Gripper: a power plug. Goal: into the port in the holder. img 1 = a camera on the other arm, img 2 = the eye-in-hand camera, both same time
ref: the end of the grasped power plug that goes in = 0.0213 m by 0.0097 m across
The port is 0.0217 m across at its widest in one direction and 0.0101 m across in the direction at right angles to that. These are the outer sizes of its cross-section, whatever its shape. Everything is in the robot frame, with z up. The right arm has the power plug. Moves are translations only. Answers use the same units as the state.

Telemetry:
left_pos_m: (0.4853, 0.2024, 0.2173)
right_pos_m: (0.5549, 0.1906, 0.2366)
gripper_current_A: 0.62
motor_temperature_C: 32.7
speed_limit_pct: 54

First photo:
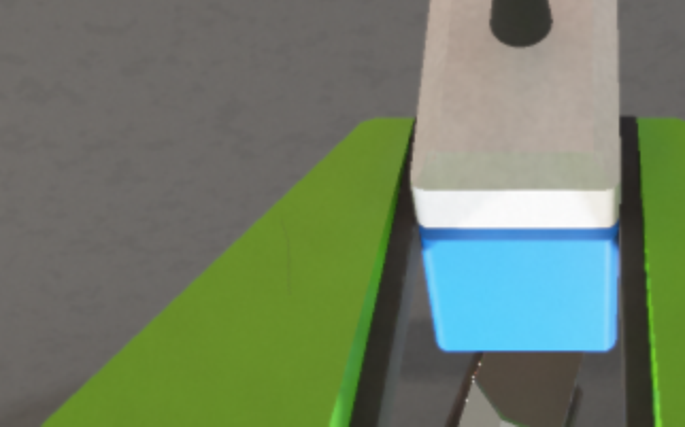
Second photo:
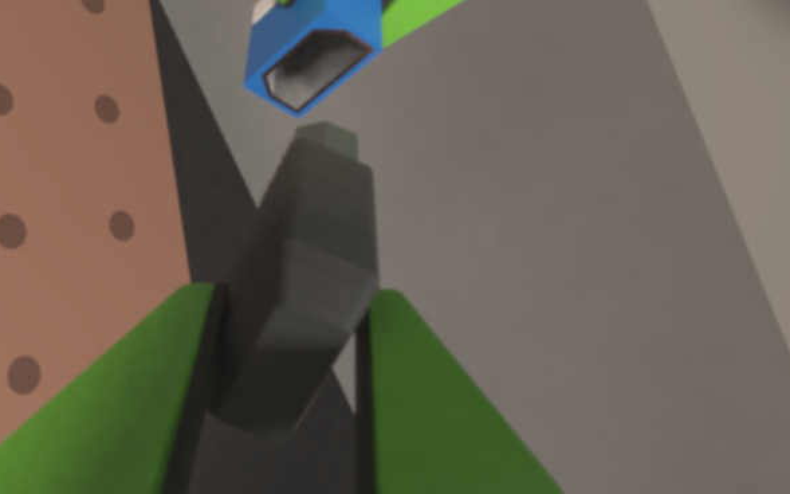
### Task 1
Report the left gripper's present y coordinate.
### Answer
0.2024

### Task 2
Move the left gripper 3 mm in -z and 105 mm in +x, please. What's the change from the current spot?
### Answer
(0.1050, 0.0000, -0.0030)

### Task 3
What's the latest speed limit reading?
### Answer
54%
